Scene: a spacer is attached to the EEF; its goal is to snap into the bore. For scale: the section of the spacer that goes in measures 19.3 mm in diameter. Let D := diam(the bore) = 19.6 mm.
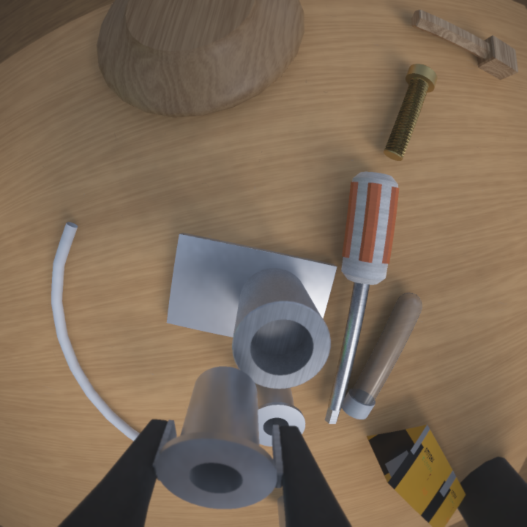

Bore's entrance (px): (282, 348)
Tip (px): (225, 392)
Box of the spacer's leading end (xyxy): [194, 366, 257, 416]
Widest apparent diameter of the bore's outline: 64 px
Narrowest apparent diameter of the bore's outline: 55 px
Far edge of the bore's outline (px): (280, 375)
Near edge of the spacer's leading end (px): (224, 366)
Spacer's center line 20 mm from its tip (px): (220, 437)
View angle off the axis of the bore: 28°
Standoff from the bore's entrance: 7 mm
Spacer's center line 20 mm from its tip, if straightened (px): (218, 437)
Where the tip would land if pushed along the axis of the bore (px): (227, 381)
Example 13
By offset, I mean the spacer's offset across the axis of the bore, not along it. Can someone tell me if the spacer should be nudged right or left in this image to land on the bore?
It should be nudged right.
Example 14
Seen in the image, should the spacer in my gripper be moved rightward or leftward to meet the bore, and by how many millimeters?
Rightward, 17 mm
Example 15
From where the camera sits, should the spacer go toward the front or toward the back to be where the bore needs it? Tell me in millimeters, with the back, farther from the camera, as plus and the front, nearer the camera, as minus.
-12 mm
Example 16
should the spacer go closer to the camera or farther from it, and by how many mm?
closer to the camera, 12 mm
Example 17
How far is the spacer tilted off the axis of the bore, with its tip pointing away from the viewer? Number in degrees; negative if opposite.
0
